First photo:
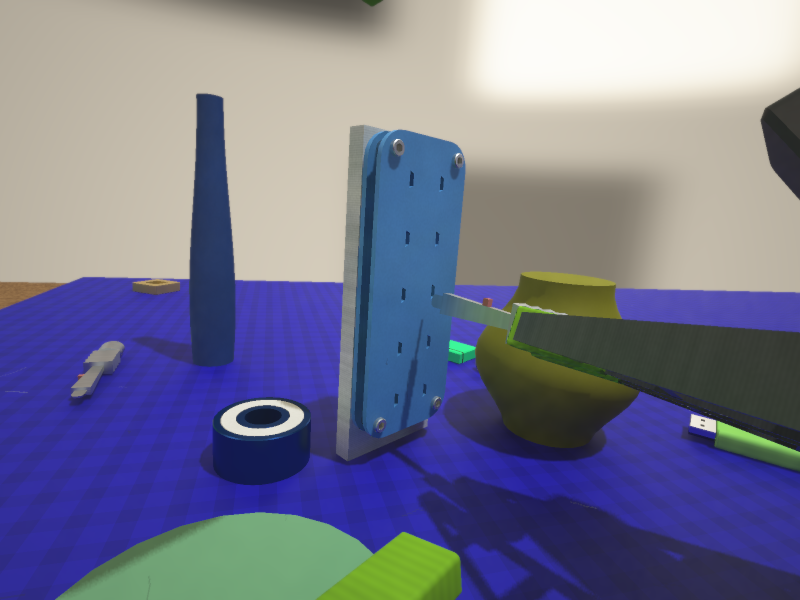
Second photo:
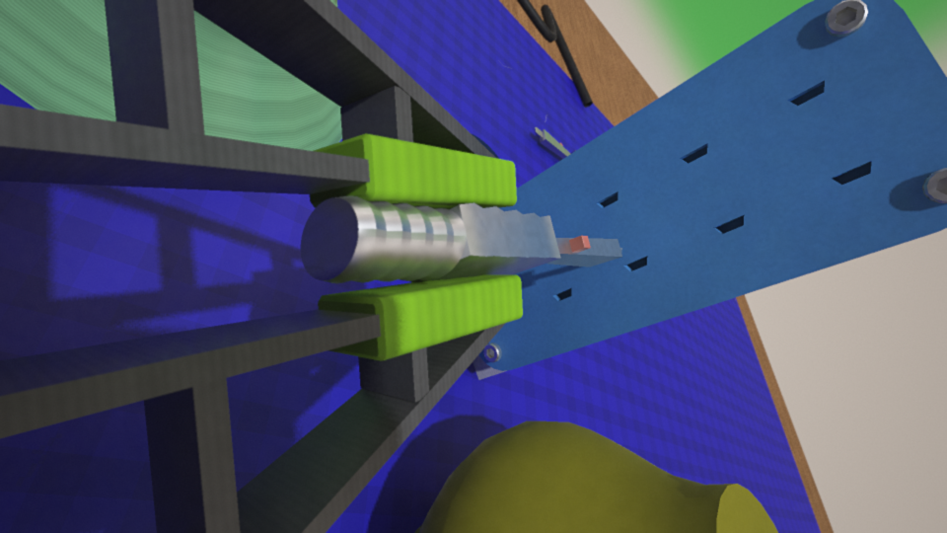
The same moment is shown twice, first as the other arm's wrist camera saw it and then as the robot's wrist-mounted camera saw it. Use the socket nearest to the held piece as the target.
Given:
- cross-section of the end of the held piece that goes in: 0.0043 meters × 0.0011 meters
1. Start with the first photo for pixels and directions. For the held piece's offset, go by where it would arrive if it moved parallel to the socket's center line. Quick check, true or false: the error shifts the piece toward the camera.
True
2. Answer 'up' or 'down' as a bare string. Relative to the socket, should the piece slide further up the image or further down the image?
up
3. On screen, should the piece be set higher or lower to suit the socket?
higher
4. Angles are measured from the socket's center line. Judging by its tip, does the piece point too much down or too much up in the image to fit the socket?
up
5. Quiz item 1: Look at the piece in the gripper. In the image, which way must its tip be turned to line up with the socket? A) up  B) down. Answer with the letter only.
B
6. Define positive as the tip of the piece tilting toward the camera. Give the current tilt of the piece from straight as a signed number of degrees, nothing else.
-4
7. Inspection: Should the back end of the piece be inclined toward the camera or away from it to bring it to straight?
The back end should be inclined 4° away from the camera.
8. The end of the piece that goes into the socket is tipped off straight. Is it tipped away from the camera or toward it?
away
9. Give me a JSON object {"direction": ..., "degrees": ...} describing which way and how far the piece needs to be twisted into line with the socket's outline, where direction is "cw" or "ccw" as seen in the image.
{"direction": "ccw", "degrees": 6}
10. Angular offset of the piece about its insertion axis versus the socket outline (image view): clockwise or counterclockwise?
clockwise
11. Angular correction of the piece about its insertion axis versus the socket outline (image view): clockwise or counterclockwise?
counterclockwise
